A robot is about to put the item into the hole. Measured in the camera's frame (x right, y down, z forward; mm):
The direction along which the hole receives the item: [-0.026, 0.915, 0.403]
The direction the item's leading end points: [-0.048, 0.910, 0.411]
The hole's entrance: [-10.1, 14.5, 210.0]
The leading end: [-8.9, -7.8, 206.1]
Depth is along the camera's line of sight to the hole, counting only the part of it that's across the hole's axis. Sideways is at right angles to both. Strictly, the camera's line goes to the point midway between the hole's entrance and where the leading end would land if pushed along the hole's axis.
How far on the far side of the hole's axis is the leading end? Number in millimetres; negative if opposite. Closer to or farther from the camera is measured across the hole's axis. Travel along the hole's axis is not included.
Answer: 5.4
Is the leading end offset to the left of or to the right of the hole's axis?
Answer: Right
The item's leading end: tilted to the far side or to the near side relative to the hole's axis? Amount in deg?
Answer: 1° to the far side
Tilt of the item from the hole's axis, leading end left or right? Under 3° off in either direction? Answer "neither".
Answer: neither
